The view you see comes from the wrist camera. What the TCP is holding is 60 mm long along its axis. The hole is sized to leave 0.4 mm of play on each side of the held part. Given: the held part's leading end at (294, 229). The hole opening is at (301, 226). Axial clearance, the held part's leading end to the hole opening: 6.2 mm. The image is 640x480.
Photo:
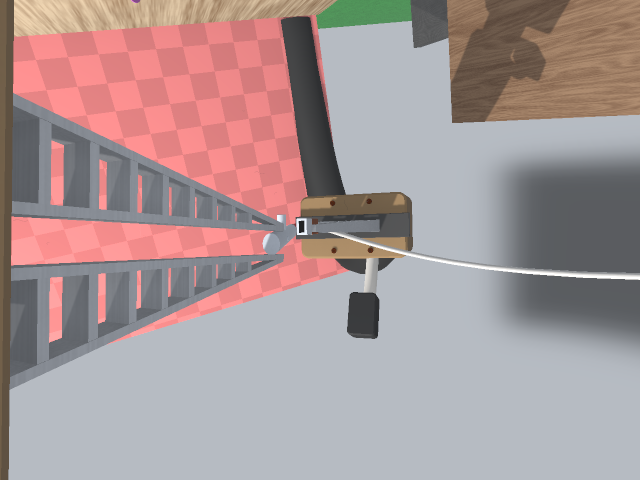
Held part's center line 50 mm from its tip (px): (276, 241)
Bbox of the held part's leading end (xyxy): [291, 223, 296, 234]
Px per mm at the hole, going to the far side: 1.6
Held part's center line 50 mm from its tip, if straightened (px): (255, 231)
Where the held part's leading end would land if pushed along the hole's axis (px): (297, 229)
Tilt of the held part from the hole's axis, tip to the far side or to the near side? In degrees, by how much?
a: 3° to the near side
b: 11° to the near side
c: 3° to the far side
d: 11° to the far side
d
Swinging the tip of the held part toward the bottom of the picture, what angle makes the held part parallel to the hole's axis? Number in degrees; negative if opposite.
6
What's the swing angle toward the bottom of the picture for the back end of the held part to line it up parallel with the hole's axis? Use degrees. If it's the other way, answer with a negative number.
-6
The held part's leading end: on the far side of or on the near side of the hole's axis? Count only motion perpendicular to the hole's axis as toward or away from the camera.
Far side
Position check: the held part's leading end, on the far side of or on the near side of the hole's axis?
Far side
